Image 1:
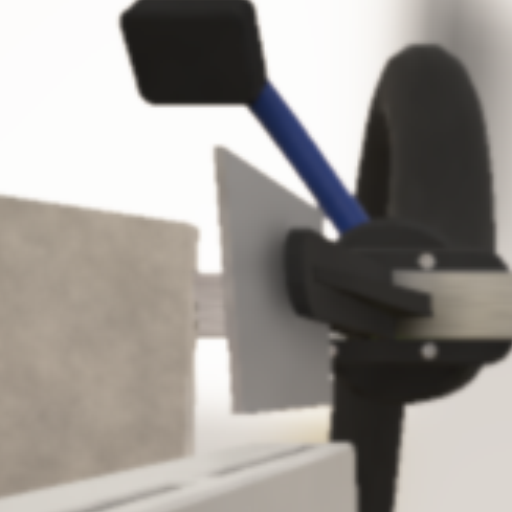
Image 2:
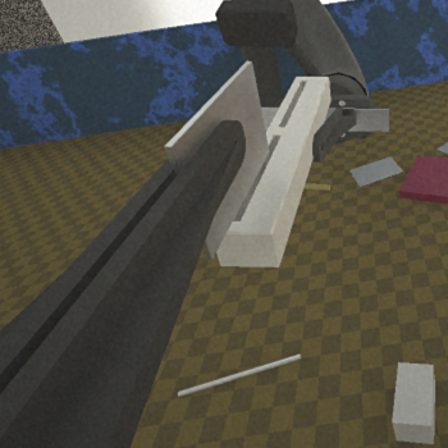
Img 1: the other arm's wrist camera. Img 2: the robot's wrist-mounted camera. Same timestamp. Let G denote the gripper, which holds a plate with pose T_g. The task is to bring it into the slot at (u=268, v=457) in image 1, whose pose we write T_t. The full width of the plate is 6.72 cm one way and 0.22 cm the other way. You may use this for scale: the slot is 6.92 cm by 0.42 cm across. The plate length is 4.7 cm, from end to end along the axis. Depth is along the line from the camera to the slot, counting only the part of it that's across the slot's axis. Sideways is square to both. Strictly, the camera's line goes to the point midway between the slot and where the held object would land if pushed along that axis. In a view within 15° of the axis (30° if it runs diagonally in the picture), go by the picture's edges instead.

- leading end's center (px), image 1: (290, 409)
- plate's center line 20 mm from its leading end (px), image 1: (284, 317)
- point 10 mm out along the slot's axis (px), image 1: (265, 406)
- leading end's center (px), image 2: (243, 196)
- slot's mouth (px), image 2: (259, 171)
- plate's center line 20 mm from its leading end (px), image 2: (233, 157)
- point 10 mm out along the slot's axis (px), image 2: (256, 154)
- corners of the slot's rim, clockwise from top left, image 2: (273, 135), (281, 135), (240, 220), (230, 220)
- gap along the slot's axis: 8 mm
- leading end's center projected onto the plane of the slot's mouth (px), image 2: (247, 211)
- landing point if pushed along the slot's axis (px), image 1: (292, 447)

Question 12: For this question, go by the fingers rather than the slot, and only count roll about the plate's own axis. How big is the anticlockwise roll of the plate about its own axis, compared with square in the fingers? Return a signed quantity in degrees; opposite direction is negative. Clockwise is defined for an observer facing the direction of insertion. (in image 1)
-1

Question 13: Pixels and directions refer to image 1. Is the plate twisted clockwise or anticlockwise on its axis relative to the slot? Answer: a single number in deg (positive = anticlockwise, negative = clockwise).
-1

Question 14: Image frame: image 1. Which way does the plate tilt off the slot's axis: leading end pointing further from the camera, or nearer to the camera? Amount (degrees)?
0°

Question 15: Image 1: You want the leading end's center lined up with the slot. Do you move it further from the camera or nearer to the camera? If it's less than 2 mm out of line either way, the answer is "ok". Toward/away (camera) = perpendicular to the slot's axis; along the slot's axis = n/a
nearer

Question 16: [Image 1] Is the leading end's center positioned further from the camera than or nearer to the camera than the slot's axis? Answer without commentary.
further
